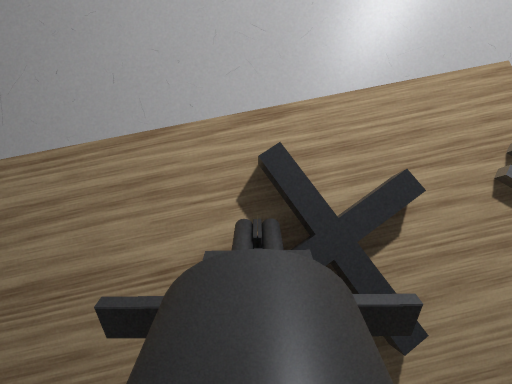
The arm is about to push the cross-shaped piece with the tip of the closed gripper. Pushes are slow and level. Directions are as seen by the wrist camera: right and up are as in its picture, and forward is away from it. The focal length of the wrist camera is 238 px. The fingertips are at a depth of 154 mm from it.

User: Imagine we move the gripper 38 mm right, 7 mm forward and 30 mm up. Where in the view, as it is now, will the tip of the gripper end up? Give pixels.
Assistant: [314, 185]

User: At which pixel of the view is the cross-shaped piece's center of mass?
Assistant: [332, 238]

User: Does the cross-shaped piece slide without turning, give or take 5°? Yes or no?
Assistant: No

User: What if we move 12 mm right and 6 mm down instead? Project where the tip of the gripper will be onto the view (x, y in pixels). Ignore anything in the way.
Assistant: [275, 240]

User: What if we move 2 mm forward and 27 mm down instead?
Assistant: [257, 272]

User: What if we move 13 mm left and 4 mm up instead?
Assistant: [236, 225]
